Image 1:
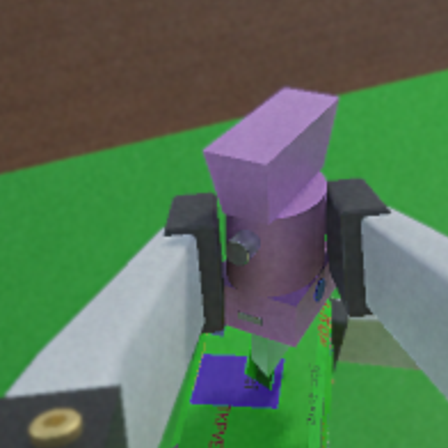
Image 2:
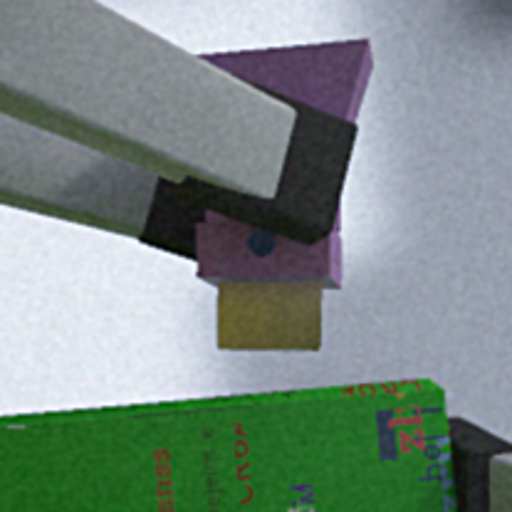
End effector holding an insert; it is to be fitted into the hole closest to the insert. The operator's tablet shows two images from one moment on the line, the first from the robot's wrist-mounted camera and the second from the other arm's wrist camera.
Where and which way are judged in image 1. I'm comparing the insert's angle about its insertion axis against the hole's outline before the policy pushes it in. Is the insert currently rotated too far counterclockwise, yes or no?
No.
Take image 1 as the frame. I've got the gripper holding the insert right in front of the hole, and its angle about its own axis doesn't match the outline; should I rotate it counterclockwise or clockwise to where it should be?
Rotate it 19° counterclockwise.
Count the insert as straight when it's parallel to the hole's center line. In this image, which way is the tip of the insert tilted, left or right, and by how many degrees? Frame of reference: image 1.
Left, 4 degrees
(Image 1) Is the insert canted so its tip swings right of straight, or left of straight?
Left
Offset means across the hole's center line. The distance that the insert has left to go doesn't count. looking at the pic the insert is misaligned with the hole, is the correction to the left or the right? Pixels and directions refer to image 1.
to the left
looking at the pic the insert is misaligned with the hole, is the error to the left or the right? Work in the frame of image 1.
to the right
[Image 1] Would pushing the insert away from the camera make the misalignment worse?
No
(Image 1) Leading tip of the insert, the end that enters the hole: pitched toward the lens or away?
Toward the lens
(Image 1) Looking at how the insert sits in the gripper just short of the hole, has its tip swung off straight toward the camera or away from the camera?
Its tip has swung 6° toward the camera.
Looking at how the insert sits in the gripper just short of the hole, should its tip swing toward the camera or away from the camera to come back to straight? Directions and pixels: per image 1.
Its tip should swing 6° away from the camera.
